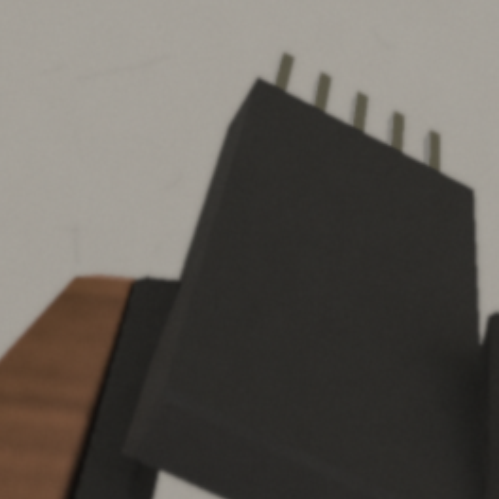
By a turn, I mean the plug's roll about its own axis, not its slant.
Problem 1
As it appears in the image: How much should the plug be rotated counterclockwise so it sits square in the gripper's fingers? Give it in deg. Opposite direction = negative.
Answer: 24
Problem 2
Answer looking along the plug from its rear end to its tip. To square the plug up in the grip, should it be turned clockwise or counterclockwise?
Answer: counterclockwise
